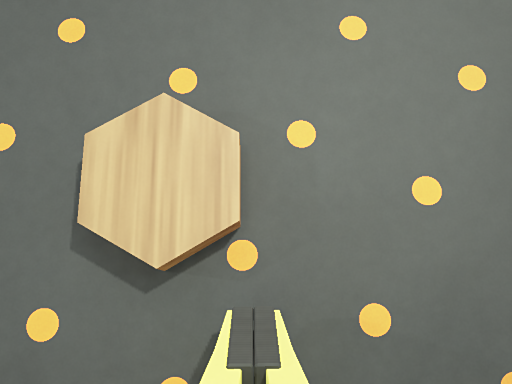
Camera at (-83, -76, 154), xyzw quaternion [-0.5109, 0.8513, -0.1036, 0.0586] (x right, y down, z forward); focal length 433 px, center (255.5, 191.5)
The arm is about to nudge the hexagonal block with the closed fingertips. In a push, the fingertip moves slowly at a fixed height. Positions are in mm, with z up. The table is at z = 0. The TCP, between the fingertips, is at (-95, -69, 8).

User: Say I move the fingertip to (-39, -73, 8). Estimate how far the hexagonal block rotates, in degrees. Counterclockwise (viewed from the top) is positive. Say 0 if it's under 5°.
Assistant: 10
